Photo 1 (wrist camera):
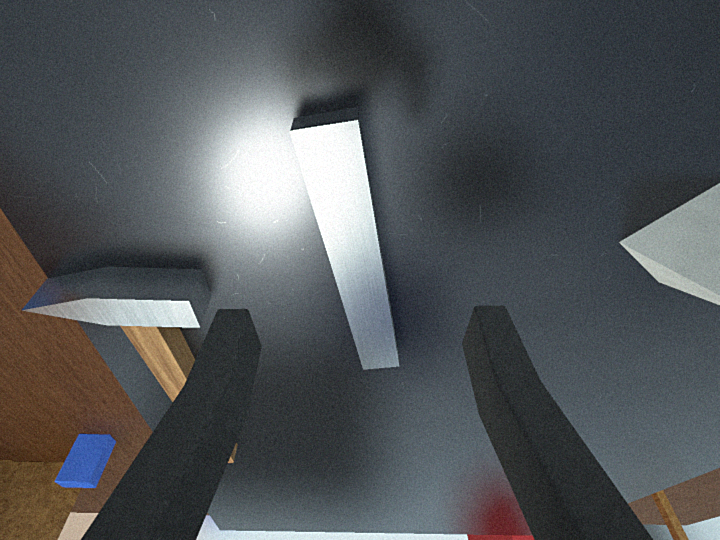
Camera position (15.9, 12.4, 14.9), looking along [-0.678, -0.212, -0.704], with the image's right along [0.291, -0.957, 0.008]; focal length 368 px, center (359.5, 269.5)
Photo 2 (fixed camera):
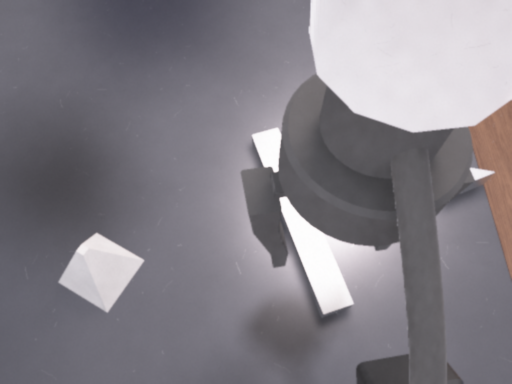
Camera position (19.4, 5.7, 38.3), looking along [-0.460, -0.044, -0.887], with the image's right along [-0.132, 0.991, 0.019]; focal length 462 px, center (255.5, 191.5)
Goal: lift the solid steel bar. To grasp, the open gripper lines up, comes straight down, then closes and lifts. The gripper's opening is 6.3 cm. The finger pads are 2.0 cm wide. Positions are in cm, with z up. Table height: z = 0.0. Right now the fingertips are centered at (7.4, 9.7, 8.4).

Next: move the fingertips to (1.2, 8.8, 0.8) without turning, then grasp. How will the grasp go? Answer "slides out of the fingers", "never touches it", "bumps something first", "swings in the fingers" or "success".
success
